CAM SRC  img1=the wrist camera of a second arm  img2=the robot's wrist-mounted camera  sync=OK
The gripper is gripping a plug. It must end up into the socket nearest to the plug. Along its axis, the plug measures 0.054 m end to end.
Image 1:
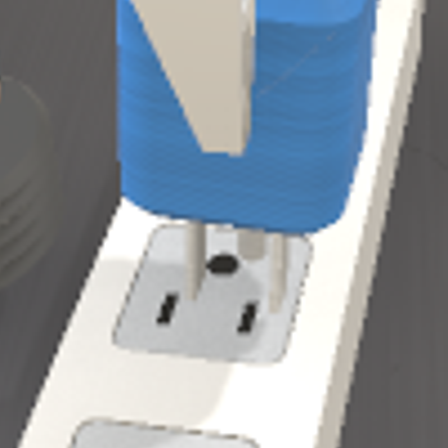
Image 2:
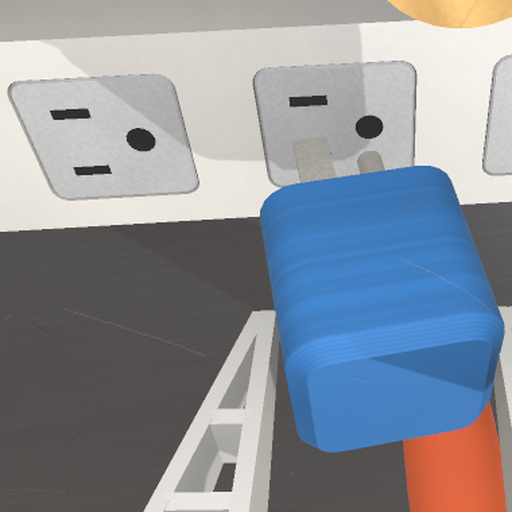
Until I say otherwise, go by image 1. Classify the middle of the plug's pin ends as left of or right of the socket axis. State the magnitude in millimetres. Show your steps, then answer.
Tip at [243, 276], socket at [215, 290]
Gap along the axis ≈ 3.9 mm
Pushed straight in, it lands at [245, 295]
Its miss has a component of 29.3 px right
Scale that way ≈ 6.44 px/mm
Offset = 29.3 / 6.44 = 4.5 mm
=> Right, 4.5 mm

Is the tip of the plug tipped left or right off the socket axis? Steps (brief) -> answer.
Tip at [243, 276]
20 mm back along its center line: [247, 165]
If it were straight, that would be at [235, 174]
The difference has a component of 12.2 px right
At about 6.95 px/mm, that's 12.2 / 6.95 = 1.8 mm
Its back end leans asin(1.8 / 20) = 5° that way, so its tip points left
=> Left

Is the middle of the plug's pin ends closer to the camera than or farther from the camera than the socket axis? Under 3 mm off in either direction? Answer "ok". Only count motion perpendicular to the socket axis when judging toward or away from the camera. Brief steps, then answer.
Image 1: tip at [243, 276], socket at [215, 290]
Image 2: tip at [338, 163], socket at [338, 129]
Let g be the gap along the axis, d the offset away from image 1's camera, and s the offset to the right in image 1
s ≈ 4.6 mm
In image 1 it looks 1.6 mm out along the axis: 0.73 g + 0.69 d - 0.01 s = 1.6
In image 2 it looks -0.3 mm across the axis (right is positive): 0.96 d + 0.28 s = -0.3
Solving: g = 3.8 mm, d = -1.7 mm
=> ok

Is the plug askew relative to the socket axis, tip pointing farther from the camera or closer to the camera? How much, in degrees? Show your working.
If it were straight, the plug would be seen about 47° from end-on
It's seen about 54° from end-on
Its back end leans 54 - 47 = 7° farther from the camera, so its tip points closer to the camera
=> Closer, 7°

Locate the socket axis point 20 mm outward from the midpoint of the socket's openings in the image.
[205, 190]

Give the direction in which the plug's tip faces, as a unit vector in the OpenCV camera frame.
[-0.09, 0.81, 0.58]

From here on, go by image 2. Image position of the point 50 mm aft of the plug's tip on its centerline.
[394, 378]

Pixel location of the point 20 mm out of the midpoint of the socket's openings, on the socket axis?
[342, 199]

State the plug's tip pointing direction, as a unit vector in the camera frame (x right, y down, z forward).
[-0.20, -0.81, 0.55]

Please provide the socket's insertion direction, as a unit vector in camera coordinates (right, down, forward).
[-0.07, -0.80, 0.60]

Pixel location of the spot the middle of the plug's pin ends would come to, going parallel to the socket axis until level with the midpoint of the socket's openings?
[337, 150]

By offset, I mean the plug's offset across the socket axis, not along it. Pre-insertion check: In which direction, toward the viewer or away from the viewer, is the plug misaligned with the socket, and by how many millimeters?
Away from the viewer, 4.8 mm

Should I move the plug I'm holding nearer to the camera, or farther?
I should move it nearer.

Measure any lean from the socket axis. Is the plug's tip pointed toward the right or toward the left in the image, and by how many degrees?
Toward the left, 8°
